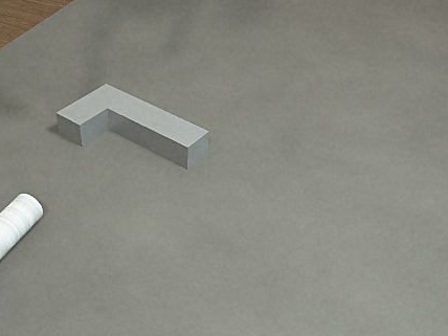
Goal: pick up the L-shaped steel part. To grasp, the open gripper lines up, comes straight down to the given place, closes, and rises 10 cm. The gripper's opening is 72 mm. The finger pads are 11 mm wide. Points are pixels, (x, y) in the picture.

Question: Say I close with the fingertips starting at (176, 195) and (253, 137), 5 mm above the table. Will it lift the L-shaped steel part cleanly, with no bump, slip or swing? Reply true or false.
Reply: false
